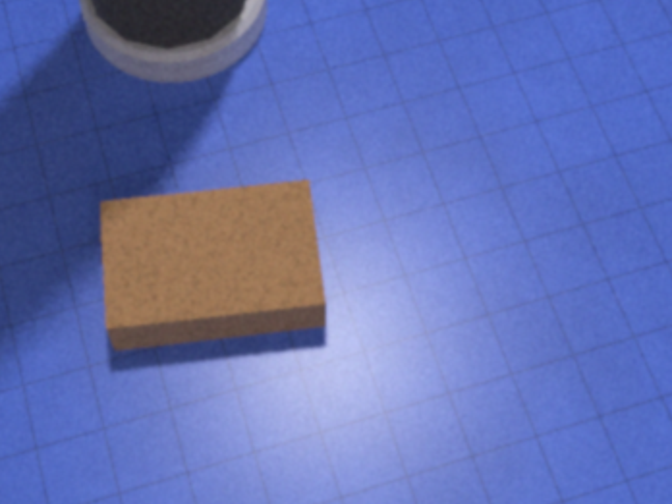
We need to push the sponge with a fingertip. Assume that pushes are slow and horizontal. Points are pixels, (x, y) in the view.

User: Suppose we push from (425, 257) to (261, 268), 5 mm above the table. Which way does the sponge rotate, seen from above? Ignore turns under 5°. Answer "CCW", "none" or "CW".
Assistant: none
